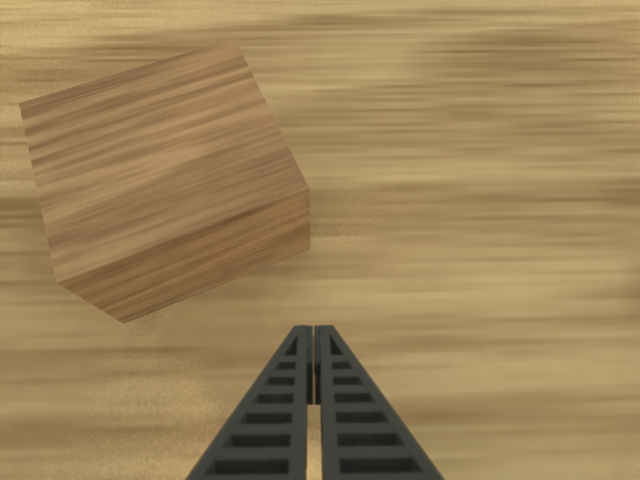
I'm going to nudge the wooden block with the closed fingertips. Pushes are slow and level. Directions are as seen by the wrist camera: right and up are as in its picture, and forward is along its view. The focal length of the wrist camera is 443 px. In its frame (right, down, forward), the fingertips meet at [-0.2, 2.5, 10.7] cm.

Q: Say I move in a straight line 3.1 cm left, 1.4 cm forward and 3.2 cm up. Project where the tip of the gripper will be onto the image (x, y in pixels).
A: [202, 216]

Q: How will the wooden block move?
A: It slides along with almost no turn.

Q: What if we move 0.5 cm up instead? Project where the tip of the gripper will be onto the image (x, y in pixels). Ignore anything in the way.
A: [313, 324]
